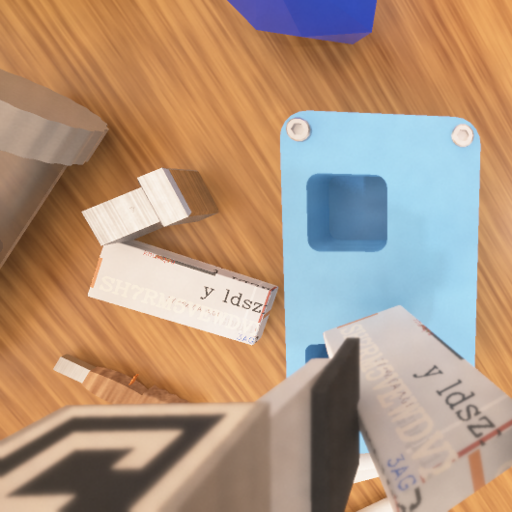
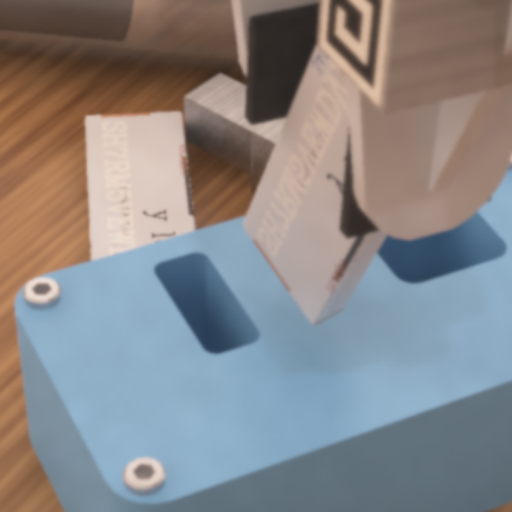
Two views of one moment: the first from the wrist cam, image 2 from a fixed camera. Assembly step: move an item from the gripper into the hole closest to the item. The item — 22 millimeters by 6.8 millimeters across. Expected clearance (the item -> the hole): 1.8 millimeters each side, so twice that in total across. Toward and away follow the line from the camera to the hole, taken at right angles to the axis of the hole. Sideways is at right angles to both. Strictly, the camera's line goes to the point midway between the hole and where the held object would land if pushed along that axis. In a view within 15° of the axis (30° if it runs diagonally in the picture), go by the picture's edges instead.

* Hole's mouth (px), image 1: [348, 359]
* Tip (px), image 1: [366, 328]
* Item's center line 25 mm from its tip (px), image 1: [396, 368]
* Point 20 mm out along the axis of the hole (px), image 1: [331, 398]
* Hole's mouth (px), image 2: [205, 301]
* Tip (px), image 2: [292, 266]
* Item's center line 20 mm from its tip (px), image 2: [319, 212]
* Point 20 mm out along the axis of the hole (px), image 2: [205, 213]
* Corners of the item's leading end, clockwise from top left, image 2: [240, 225], [272, 208], [344, 309], [312, 327]
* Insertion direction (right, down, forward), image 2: [-0.03, 0.74, 0.67]
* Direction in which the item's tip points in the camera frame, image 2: [-0.21, 0.43, 0.88]
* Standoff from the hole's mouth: 8 mm
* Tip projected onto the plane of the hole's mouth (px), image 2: [291, 303]
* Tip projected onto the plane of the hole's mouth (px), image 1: [370, 317]
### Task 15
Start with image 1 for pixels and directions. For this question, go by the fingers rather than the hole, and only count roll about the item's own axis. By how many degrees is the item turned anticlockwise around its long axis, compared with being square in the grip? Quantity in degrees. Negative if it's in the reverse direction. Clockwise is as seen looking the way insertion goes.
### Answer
+11
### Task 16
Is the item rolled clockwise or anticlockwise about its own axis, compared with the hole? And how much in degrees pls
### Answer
Anticlockwise, 11°
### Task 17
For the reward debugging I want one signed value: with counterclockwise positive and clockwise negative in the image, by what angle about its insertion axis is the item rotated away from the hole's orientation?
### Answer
11°
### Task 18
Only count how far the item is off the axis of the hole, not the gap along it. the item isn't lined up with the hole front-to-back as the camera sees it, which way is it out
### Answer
forward, toward the camera
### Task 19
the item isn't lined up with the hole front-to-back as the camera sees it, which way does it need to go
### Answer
back, away from the camera
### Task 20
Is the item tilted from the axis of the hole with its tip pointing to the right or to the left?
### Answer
Left
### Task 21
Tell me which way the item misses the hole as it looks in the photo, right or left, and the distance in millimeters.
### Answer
Right, 1 millimeter
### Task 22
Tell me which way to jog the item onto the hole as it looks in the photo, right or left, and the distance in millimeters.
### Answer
Left, 1 millimeter
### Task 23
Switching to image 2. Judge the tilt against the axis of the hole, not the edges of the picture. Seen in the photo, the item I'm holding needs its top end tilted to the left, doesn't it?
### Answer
Yes
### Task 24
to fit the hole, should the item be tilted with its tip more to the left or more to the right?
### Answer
right
